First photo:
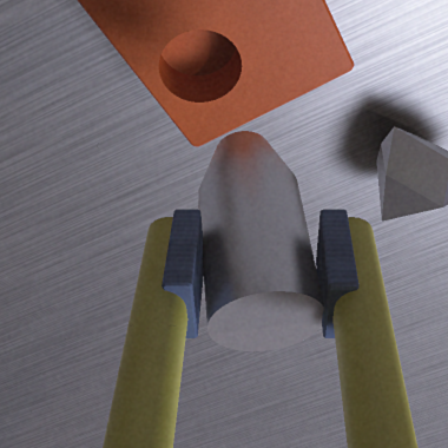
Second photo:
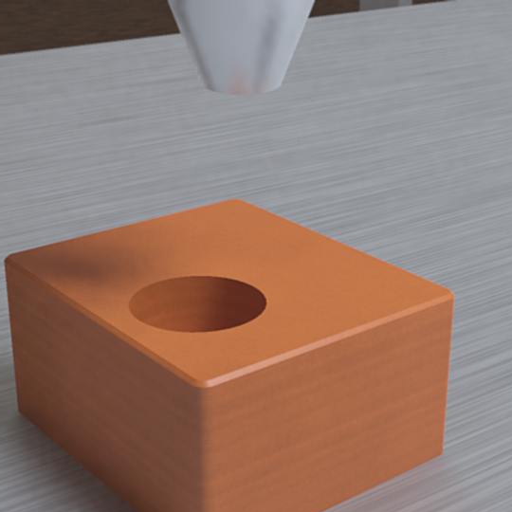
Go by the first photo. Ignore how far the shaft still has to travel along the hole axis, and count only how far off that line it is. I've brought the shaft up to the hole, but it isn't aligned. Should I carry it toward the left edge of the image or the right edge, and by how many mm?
The left edge, 8.5 mm

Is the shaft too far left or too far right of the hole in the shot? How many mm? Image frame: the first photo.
Right, 8.5 mm

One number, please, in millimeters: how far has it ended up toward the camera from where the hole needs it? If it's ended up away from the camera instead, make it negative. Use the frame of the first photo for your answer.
-1.1 mm

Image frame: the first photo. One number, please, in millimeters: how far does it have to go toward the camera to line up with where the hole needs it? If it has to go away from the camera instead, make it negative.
+1.1 mm

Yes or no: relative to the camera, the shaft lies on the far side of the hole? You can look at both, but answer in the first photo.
Yes

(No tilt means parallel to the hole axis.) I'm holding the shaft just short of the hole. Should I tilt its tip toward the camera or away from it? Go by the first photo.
Away from the camera.

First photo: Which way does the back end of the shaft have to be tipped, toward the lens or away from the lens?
Toward the lens
